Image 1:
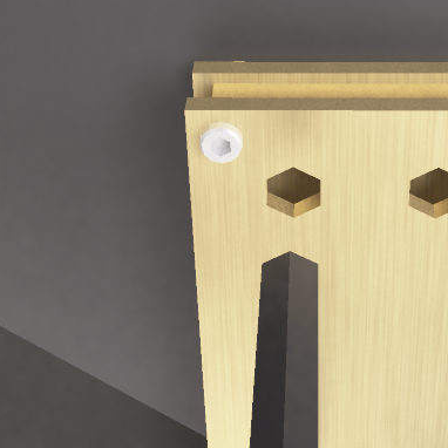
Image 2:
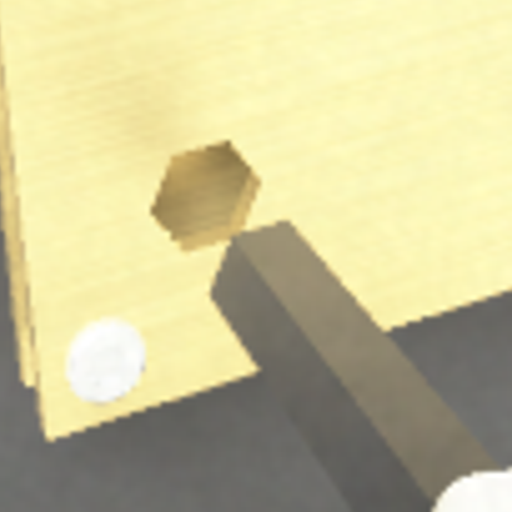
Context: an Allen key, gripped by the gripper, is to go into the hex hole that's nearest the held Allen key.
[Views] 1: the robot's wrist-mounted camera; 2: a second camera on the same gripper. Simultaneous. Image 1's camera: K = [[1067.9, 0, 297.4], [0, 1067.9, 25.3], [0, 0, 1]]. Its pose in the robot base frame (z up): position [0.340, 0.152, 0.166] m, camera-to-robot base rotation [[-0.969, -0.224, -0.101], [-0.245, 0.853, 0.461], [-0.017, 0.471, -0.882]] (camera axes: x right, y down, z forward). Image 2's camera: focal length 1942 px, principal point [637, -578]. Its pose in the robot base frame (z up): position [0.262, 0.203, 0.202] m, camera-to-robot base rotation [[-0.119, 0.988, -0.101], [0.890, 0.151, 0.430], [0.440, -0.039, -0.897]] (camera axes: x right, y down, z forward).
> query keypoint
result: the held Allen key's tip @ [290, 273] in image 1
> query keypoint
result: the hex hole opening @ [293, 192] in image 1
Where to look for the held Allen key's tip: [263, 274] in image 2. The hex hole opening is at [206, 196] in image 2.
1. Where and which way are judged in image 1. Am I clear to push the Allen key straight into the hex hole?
Yes. It's lined up and straight, so push it straight in.
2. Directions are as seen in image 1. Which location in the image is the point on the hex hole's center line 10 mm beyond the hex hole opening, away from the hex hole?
[292, 232]
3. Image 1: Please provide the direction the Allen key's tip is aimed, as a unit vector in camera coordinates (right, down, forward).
[0.02, -0.47, 0.88]
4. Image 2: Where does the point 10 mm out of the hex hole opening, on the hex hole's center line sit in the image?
[234, 234]
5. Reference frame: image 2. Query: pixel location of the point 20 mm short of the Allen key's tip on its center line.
[338, 373]
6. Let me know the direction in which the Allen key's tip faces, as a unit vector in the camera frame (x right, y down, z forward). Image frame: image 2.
[-0.44, 0.04, 0.90]
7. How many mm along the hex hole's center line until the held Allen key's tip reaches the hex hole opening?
19.4 mm
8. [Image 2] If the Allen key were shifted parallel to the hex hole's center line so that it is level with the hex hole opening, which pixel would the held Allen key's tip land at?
[205, 197]
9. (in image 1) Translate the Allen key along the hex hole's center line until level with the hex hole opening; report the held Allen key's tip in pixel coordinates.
[293, 192]
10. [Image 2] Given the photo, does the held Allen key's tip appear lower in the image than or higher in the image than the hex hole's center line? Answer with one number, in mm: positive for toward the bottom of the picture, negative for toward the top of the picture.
+0.1
